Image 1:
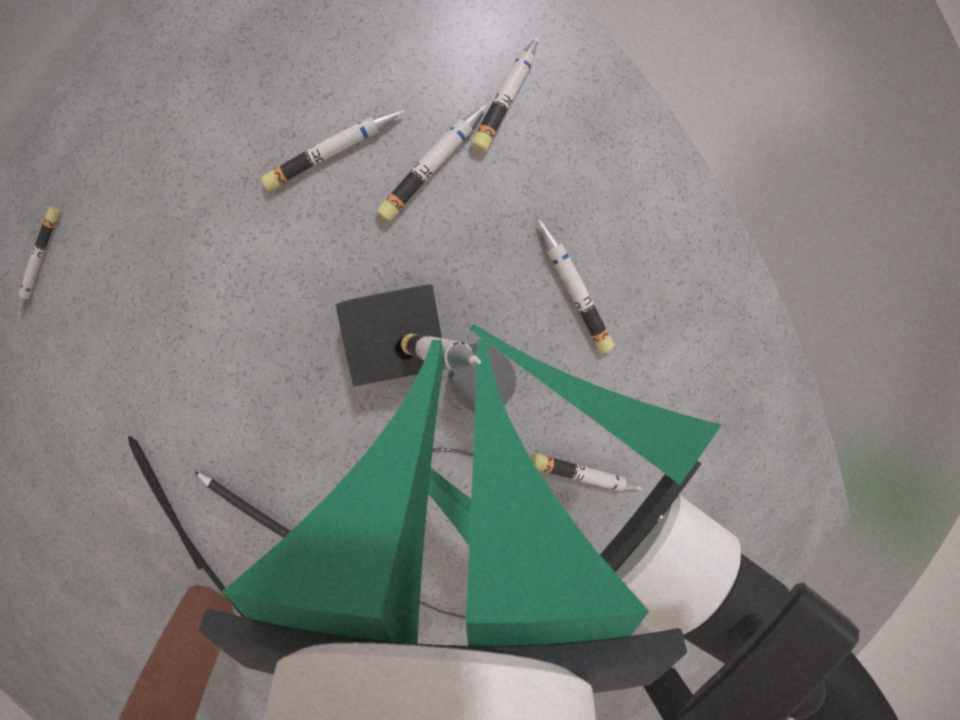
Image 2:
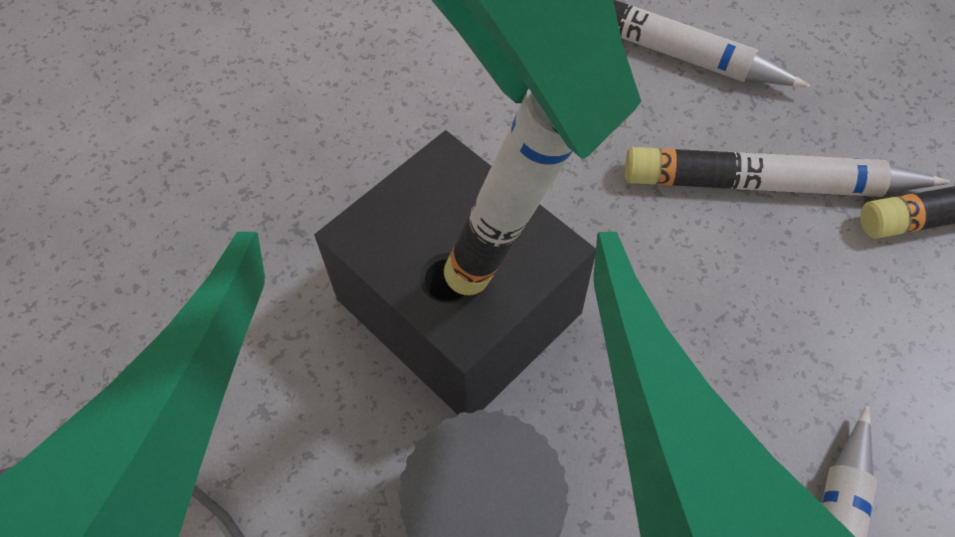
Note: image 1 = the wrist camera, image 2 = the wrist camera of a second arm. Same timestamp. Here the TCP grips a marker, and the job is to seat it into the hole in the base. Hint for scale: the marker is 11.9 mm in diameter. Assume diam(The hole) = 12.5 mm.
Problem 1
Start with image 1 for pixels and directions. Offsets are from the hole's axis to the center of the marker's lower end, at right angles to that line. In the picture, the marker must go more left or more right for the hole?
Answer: More left
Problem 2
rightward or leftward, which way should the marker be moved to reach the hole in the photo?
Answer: leftward
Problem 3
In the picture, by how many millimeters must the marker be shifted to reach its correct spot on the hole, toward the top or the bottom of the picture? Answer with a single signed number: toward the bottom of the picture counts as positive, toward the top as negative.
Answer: +3.4 mm
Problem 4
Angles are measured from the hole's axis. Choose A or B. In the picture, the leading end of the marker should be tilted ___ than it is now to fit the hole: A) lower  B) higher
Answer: B
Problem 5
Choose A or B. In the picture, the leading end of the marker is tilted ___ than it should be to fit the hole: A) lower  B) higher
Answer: A
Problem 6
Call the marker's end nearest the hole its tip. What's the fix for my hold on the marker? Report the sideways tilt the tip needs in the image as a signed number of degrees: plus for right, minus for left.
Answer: 14°
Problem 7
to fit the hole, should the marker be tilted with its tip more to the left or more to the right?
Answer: right
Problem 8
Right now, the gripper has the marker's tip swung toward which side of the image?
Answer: Left
